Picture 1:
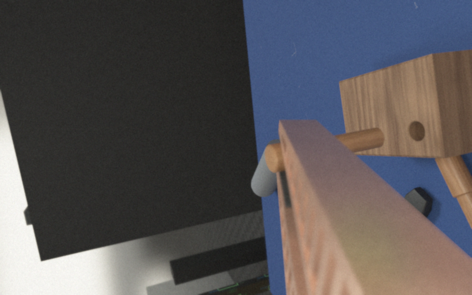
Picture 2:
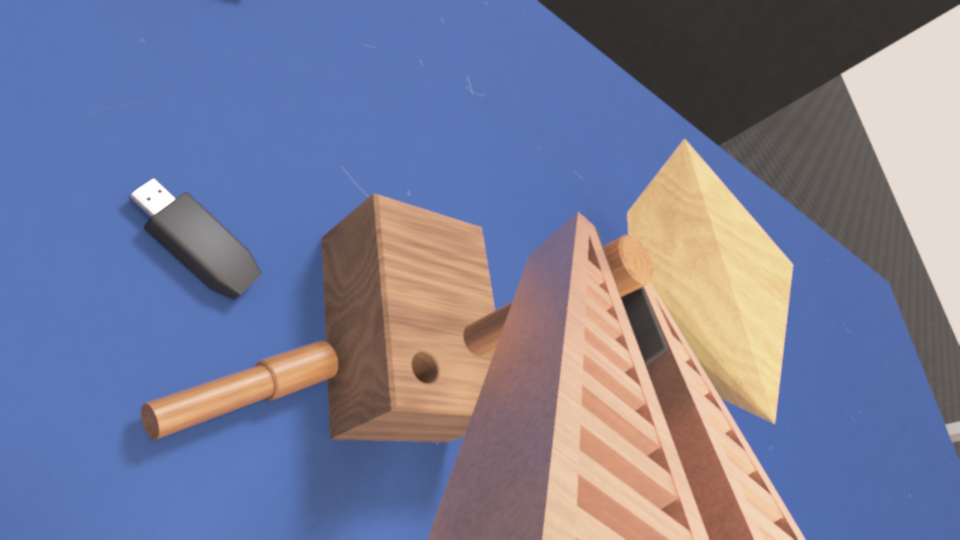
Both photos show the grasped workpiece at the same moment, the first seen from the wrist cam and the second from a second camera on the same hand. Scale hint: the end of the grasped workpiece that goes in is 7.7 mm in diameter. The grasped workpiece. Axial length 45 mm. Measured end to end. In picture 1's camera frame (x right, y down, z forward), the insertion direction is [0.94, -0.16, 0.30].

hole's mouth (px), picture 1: [416, 131]
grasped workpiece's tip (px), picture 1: [377, 137]
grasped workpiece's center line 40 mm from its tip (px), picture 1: [282, 156]
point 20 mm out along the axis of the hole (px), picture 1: [374, 139]
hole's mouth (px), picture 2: [425, 367]
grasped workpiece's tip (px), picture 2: [476, 339]
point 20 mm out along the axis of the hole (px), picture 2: [480, 339]
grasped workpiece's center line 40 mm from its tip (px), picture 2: [617, 269]
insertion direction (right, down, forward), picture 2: [-0.66, 0.40, 0.64]
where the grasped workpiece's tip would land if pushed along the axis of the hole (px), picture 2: [427, 365]
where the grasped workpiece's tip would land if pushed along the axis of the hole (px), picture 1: [414, 130]
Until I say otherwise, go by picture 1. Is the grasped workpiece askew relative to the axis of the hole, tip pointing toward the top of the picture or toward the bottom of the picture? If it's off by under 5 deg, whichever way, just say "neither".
neither
